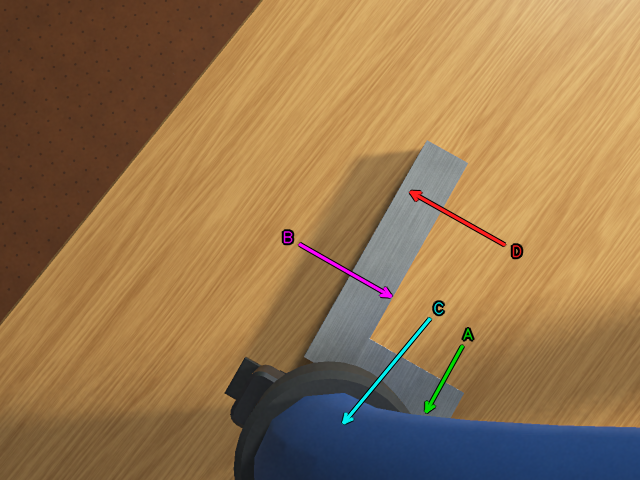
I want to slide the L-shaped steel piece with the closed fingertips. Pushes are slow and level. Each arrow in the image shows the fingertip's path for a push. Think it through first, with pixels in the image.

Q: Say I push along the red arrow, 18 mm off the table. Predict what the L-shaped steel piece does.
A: Center of mass: [390, 297]
Path: [504, 244] to [411, 192]
Looking along the push, its line passes 62 mm right of the center of mass.
Pushing on the right turns it counterclockwise.
Answer: It slides, and turns counterclockwise by about 15° (seen from above).
